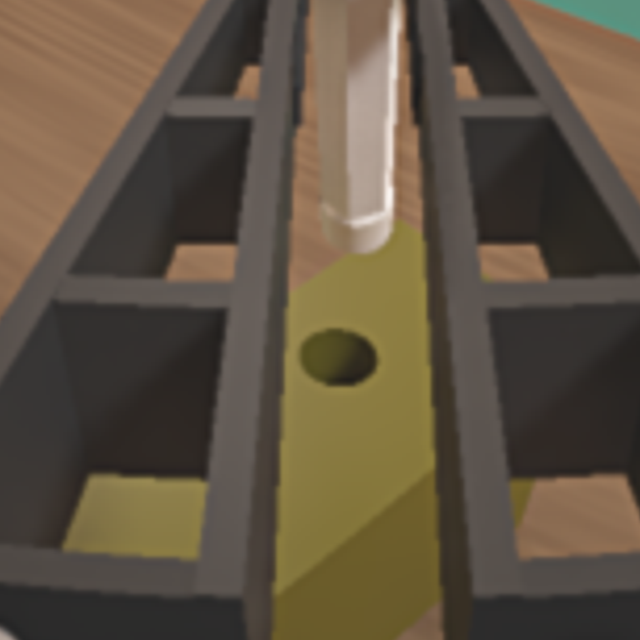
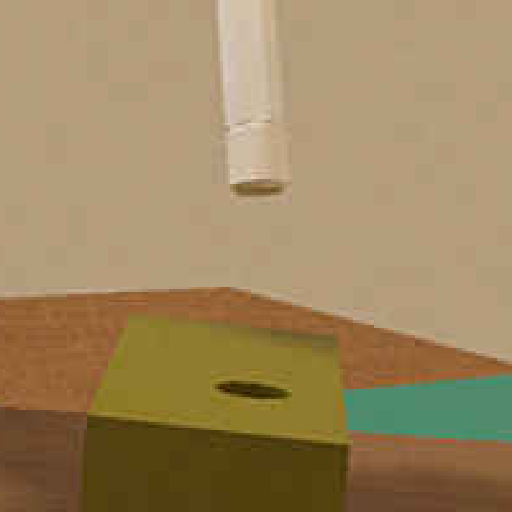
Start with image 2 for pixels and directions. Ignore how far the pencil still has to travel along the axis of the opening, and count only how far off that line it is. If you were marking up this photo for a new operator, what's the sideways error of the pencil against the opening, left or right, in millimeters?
Left, 1.9 mm
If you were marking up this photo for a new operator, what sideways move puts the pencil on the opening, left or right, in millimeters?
Right, 1.9 mm
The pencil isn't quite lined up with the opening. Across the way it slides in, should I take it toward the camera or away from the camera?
toward
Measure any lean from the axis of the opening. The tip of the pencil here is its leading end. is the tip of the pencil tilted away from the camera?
no
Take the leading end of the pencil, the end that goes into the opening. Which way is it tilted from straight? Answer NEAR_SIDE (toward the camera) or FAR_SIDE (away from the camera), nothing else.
NEAR_SIDE
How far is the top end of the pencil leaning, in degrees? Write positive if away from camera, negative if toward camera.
+18°
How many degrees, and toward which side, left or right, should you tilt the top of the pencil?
9 degrees, right
